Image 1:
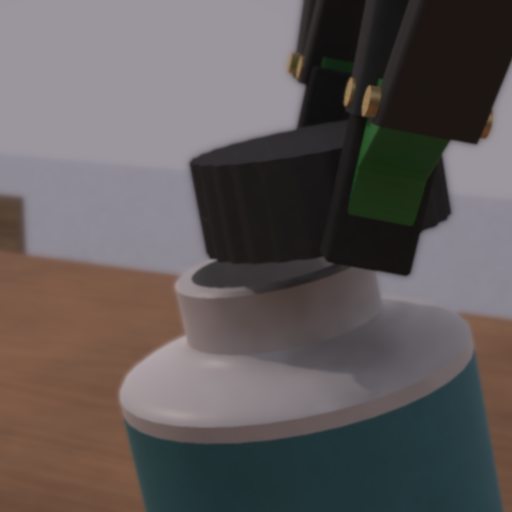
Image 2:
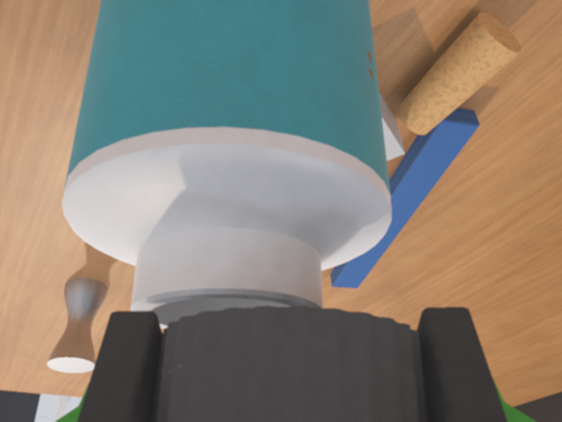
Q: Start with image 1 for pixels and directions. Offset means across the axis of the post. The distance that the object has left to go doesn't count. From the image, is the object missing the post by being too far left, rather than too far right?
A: No
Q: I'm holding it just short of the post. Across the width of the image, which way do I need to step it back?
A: To the left.
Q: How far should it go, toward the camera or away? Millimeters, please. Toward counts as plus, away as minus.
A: -11.4 mm
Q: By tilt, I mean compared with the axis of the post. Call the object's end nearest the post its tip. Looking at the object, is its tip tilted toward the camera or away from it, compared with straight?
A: toward
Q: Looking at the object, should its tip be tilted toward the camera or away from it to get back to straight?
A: away
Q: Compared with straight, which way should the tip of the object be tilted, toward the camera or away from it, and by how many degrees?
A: Away from the camera, 2.0°
